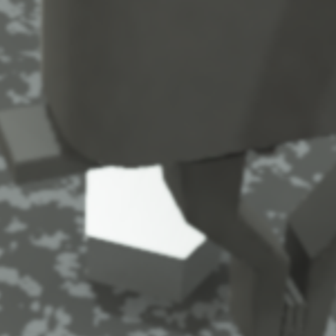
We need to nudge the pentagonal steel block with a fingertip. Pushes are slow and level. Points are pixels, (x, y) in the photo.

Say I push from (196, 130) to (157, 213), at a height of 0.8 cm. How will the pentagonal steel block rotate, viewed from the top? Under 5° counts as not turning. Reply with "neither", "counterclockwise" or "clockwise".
neither
